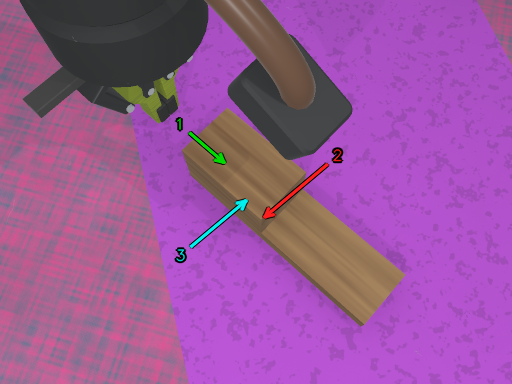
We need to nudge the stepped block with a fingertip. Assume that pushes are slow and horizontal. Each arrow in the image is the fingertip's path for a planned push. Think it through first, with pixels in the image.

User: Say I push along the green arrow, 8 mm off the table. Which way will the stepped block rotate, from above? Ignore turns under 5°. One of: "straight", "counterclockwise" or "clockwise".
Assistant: Center of mass: [268, 196]
Path: [190, 133] to [223, 162]
The line of the push goes through the center of mass.
That leaves almost no lever to turn it.
Answer: straight
